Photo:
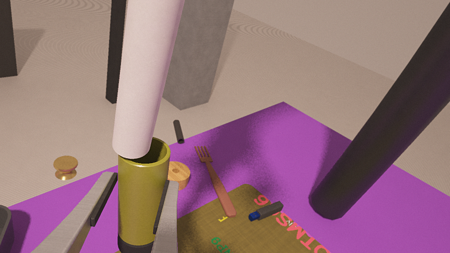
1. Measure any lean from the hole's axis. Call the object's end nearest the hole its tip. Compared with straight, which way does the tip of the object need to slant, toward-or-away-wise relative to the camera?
Toward the camera

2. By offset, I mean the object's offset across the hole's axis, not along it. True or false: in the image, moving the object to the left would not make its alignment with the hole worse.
False

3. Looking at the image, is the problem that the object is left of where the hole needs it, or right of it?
It's left of it.

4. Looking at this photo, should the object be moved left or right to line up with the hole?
It should be moved right.

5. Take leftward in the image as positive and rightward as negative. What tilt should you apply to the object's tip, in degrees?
-5°

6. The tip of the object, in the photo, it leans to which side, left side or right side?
left

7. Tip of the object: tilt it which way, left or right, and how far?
5° to the right

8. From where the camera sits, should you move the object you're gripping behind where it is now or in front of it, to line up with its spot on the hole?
Behind

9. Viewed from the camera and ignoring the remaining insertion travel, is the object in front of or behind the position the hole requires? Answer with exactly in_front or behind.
in_front
